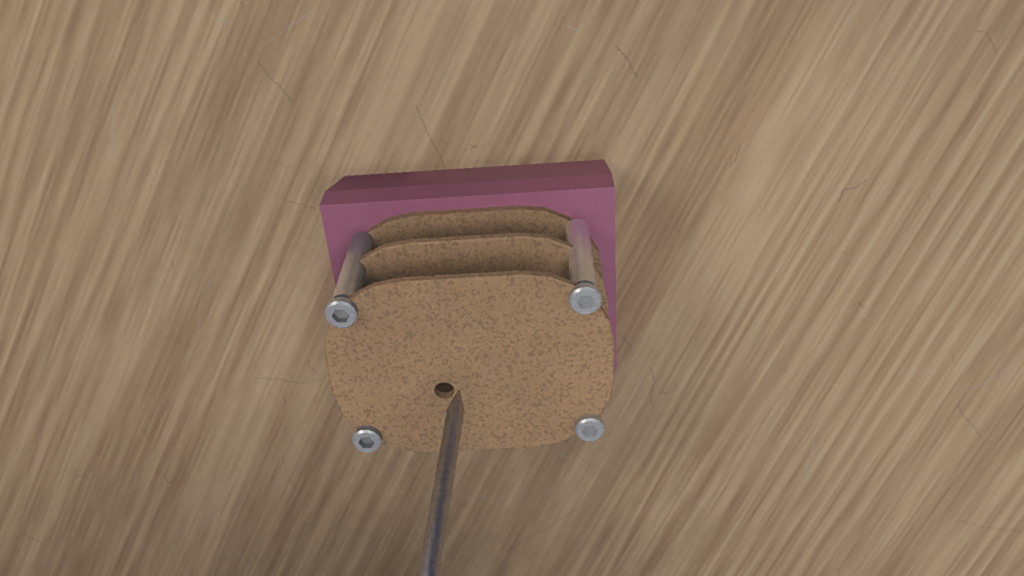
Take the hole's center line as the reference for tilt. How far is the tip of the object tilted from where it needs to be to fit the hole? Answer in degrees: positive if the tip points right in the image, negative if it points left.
+3°
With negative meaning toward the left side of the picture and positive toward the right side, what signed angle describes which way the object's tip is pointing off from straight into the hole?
+3°
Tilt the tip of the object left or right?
Left
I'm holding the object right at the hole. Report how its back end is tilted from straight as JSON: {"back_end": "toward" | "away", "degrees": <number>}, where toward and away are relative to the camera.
{"back_end": "away", "degrees": 9}
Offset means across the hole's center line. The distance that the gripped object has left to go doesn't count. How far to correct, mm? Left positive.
2.8 mm
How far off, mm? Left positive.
-2.8 mm
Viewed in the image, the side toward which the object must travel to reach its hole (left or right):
Left
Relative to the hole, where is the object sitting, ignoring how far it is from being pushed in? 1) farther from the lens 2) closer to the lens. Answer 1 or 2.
2
